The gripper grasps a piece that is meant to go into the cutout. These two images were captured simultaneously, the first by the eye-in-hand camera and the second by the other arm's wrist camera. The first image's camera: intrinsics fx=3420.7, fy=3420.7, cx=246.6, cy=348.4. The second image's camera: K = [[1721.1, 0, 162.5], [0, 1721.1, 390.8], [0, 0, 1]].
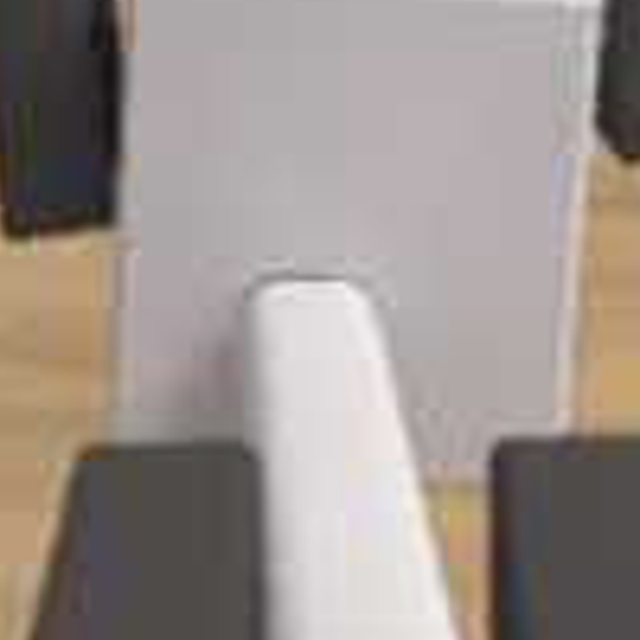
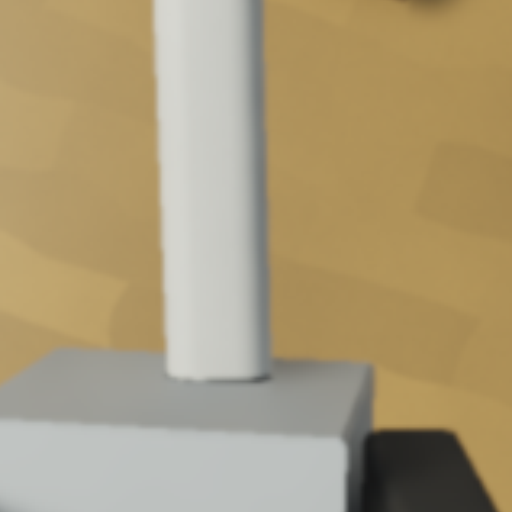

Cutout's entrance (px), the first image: (308, 321)
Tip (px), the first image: (305, 324)
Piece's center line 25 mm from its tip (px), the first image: (323, 435)
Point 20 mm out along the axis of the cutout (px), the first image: (303, 418)
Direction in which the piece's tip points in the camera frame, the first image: [-0.02, -0.23, 0.97]
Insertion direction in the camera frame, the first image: [0.03, -0.27, 0.96]
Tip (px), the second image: (219, 371)
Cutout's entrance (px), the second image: (218, 376)
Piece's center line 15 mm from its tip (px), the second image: (213, 176)
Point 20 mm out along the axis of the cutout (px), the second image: (224, 112)
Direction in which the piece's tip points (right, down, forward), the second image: [0.04, 0.98, 0.22]
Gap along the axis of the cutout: 0 mm
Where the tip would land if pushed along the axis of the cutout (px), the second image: (219, 375)
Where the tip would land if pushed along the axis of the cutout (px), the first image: (306, 323)

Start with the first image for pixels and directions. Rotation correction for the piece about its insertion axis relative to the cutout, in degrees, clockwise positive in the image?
+5

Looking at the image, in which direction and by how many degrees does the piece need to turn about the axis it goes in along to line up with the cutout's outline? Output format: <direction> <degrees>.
clockwise 5

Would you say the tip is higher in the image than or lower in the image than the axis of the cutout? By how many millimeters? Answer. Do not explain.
0 mm

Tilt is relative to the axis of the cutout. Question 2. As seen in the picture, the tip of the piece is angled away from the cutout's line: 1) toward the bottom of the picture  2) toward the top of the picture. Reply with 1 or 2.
1

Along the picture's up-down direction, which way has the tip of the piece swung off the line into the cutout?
Downward

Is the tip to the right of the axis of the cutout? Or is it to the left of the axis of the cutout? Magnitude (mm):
0 mm

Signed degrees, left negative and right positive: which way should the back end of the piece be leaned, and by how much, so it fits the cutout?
-3°

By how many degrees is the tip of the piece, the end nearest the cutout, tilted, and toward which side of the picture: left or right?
3° to the left

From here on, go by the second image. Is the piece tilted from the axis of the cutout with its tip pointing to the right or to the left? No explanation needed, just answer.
Right

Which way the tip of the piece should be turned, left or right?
It should be turned to the left.
